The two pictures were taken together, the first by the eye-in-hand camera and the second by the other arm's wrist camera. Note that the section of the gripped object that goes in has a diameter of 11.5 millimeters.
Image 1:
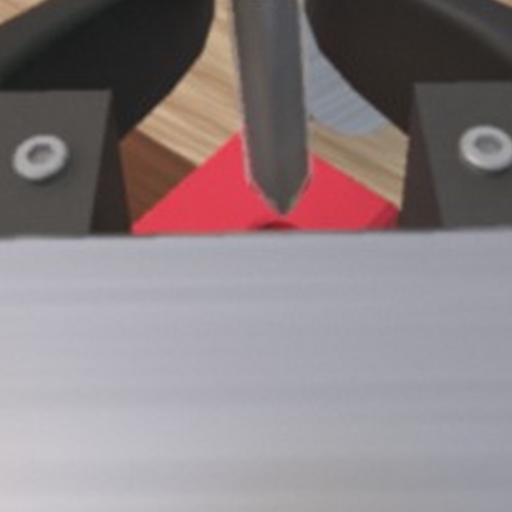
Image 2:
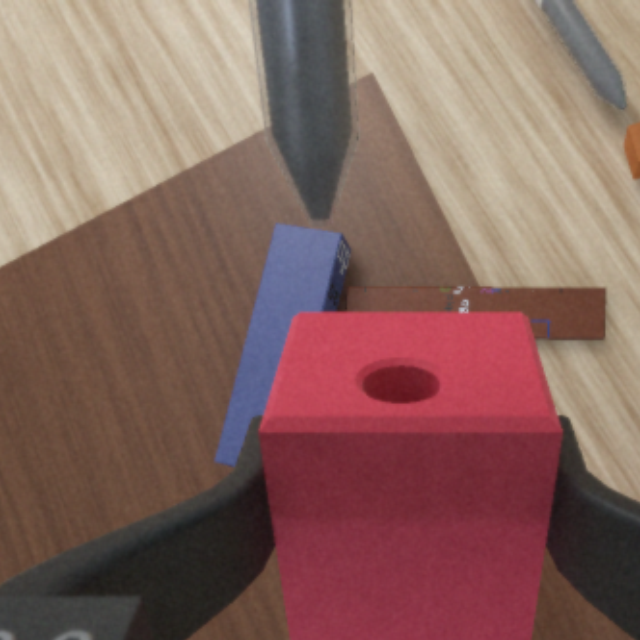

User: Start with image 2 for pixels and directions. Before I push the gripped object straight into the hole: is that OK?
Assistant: No. Tilt the gripped object's rear end 3° closer to the camera, pivoting on its leading end. Move the gripped object 10.8 mm right and 8.9 mm farther from the camera. Then slide it straight in.
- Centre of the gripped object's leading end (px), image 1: (283, 211)
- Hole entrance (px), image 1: (278, 244)
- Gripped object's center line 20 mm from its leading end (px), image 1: (276, 132)
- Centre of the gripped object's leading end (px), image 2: (320, 223)
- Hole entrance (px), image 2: (401, 379)
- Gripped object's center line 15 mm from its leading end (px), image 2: (309, 96)
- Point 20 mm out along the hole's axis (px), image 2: (400, 262)
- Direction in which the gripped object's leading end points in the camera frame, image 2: [0.02, 0.83, 0.56]
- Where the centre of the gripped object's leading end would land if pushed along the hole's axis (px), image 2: (334, 410)
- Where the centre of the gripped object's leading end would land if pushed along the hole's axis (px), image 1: (283, 307)
